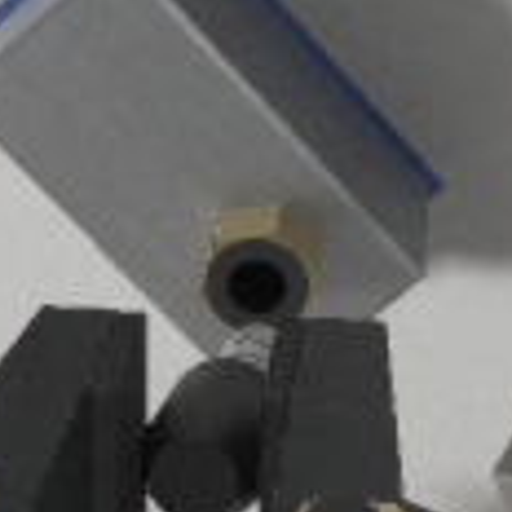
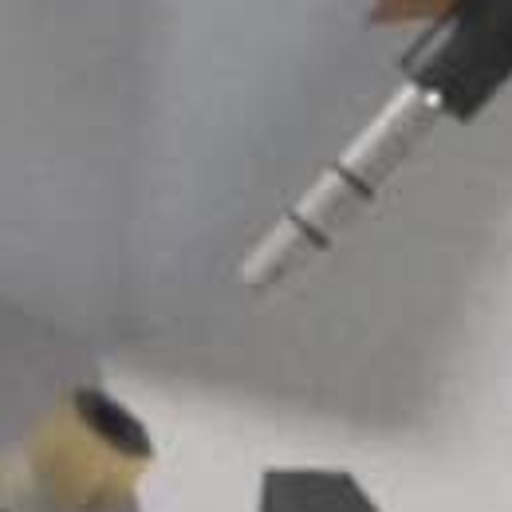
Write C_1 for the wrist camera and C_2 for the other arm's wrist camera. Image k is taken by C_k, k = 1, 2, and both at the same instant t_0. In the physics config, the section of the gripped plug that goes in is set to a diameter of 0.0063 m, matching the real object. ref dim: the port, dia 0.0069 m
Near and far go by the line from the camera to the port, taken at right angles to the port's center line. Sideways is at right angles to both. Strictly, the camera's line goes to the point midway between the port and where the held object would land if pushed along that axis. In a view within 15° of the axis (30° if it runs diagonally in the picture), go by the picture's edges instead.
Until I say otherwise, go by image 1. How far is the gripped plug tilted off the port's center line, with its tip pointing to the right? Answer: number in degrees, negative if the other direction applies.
3

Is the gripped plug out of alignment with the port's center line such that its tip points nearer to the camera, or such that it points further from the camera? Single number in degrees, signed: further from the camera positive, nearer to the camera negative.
14

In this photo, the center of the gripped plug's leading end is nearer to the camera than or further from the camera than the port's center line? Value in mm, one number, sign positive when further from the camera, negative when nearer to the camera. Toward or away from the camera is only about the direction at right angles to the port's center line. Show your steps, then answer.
Image 1: tip at (258, 352), port at (257, 286)
Image 2: tip at (253, 290), port at (112, 422)
Let g be the gap along the axis, d the offset away from image 1's camera, and s the offset to the right in image 1
s ≈ 1.5 mm
In image 1 it looks 6.7 mm out along the axis: 0.4 g + 0.91 d - 0.01 s = 6.7
In image 2 it looks 23.0 mm out along the axis: 0.91 g - 0.39 d - 0.14 s = 23.0
Solving: g = 24.1 mm, d = -3.2 mm
So: -3.2

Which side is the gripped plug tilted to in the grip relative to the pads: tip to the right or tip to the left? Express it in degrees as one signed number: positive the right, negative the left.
1

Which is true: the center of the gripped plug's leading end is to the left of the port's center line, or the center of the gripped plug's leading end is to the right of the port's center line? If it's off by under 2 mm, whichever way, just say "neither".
neither

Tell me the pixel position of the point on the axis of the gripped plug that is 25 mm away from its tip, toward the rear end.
(232, 404)

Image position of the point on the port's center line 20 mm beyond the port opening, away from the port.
(242, 360)

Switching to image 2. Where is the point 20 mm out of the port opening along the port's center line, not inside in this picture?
(211, 306)

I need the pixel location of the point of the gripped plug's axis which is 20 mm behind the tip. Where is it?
(371, 161)

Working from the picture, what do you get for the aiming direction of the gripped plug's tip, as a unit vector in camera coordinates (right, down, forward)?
[-0.64, 0.72, 0.27]

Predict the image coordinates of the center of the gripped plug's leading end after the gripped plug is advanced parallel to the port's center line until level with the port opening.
(133, 429)

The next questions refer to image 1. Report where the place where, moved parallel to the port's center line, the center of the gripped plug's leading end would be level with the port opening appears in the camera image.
(275, 263)
